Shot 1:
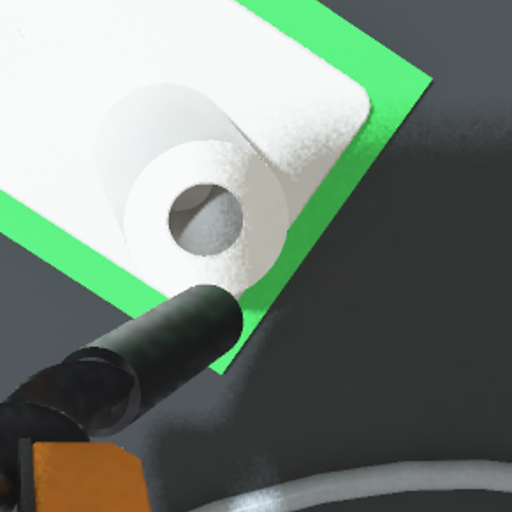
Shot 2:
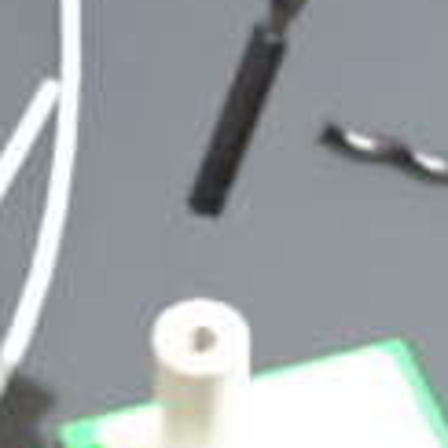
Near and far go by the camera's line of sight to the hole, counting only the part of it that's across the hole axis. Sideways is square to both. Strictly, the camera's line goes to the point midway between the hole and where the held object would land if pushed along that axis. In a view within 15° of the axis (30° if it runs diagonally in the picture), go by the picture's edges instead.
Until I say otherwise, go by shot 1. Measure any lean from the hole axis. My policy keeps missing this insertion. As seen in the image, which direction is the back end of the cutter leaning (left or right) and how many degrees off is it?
Left, 14 degrees
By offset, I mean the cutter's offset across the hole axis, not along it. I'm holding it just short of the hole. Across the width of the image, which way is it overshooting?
To the left.
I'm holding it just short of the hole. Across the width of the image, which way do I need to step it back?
To the right.
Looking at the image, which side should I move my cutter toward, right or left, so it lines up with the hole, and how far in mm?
Right, 3.7 mm
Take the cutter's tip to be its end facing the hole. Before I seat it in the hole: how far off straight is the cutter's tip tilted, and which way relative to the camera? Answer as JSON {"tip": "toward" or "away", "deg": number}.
{"tip": "away", "deg": 17}
